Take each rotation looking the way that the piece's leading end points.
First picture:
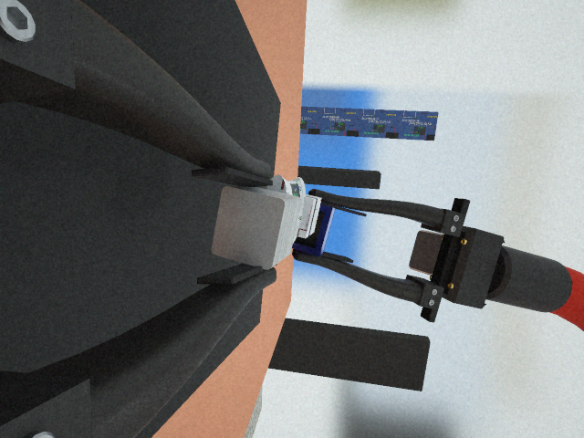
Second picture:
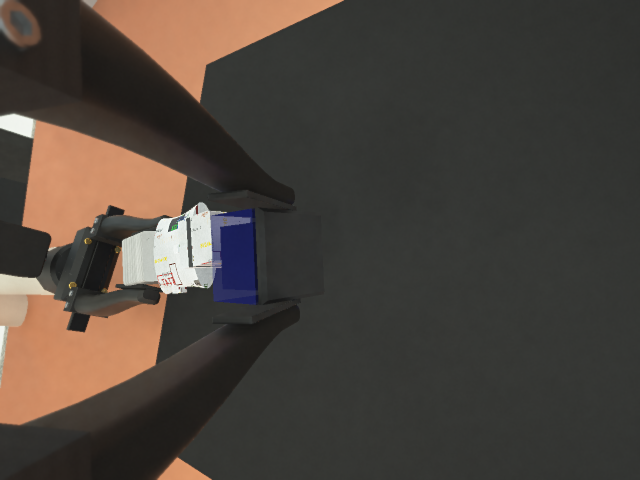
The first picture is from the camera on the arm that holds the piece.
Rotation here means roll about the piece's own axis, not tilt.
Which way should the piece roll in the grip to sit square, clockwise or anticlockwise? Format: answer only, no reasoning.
Anticlockwise

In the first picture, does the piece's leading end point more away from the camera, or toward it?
Away
